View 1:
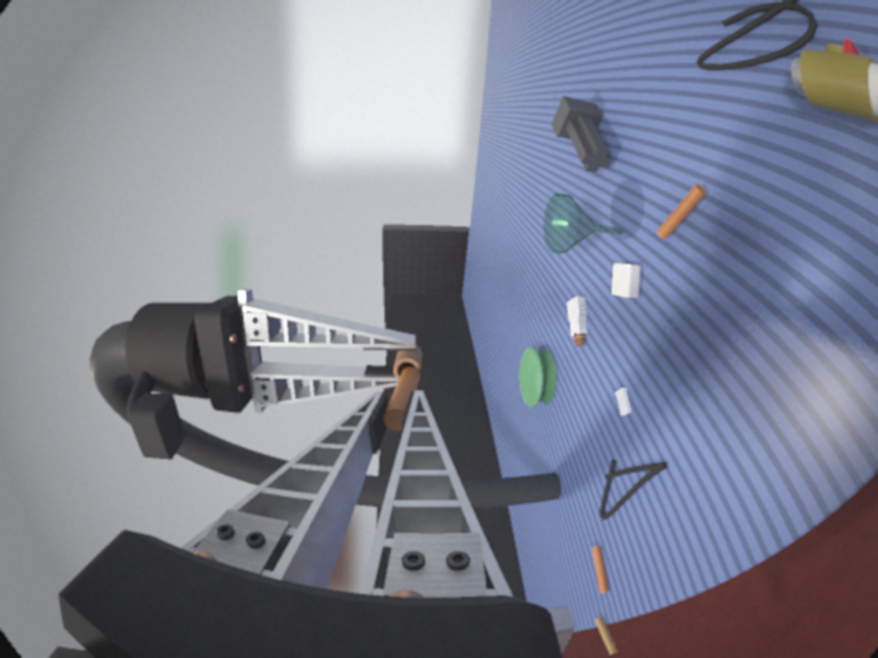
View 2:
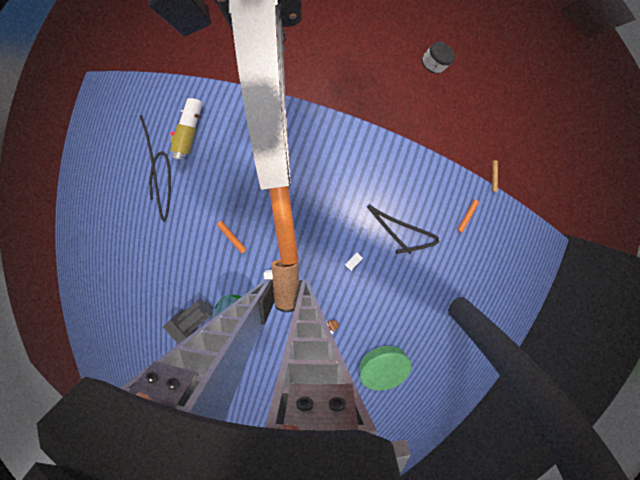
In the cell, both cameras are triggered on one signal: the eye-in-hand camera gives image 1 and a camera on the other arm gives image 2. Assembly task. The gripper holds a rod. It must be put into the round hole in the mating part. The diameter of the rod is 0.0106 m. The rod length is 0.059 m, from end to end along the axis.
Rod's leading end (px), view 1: [410, 375]
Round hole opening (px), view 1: [407, 371]
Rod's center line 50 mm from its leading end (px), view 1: [398, 411]
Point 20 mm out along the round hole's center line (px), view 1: [404, 386]
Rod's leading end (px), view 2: [289, 260]
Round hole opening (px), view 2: [284, 263]
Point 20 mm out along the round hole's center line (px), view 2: [283, 230]
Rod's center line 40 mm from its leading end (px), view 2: [279, 194]
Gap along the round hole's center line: 0.7 mm
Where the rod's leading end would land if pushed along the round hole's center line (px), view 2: [290, 262]
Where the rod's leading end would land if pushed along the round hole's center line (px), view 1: [410, 375]

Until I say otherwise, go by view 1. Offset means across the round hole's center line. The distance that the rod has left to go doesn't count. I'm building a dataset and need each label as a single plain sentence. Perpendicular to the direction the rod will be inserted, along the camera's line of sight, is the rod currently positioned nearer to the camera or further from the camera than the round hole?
It is positioned further from the camera.

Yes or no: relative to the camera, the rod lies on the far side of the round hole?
Yes

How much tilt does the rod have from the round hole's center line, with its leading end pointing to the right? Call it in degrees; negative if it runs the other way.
+4

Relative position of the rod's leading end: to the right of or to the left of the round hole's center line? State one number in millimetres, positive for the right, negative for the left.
+2.4

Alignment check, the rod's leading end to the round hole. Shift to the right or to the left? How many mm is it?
Left, 2.4 mm

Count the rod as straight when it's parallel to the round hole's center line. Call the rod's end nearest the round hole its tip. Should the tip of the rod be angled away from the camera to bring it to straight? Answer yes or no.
no

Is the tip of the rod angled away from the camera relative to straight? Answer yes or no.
yes
